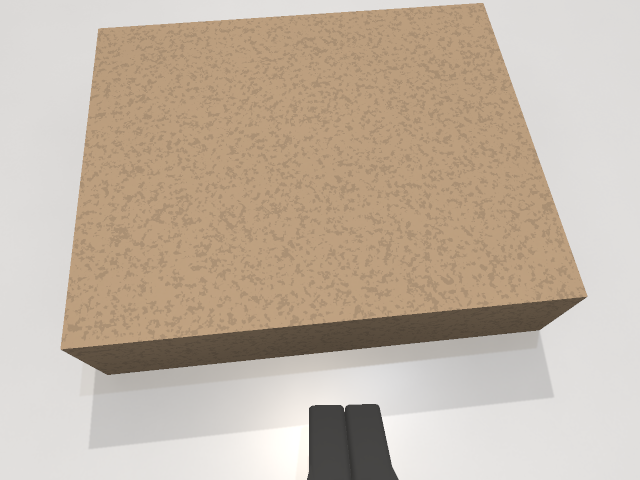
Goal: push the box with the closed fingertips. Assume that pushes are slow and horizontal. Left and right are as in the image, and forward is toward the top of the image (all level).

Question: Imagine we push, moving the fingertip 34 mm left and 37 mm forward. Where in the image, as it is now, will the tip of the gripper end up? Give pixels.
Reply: (218, 278)

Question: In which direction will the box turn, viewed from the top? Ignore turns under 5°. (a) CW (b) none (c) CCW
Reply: a
